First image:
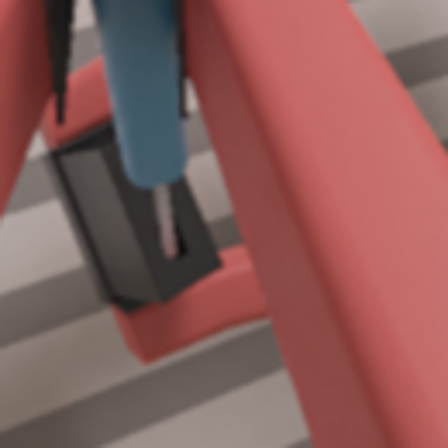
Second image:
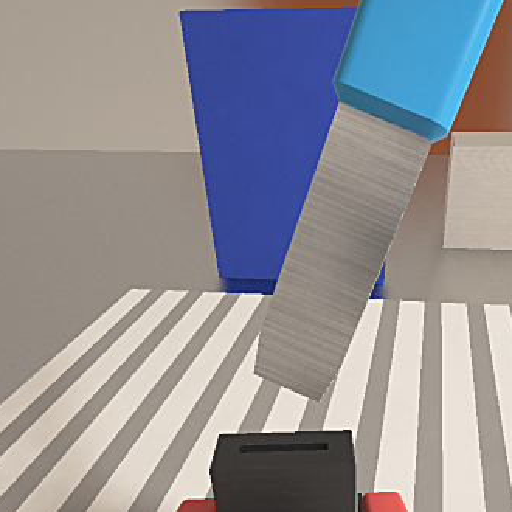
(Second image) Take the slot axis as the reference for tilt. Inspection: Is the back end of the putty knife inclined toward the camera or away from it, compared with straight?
The back end is inclined 10° away from the camera.
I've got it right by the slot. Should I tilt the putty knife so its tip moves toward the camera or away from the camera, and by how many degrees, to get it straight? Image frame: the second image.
Tip away from the camera, 10°
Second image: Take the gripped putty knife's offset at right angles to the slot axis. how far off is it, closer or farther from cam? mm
farther, 4.2 mm
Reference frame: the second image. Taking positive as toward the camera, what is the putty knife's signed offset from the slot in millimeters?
-4.2 mm
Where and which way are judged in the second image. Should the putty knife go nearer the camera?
Yes
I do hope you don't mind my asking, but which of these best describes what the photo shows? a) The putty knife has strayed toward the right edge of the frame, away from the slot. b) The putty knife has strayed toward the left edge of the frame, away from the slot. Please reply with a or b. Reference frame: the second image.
a
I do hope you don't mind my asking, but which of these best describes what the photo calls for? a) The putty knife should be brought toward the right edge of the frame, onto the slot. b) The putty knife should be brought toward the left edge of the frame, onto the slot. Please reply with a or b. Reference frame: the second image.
b
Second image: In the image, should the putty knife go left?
Yes
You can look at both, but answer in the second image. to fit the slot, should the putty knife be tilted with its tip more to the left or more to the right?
right
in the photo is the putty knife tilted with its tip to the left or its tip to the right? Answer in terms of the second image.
left
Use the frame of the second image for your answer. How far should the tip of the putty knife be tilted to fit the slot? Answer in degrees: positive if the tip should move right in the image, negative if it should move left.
+24°
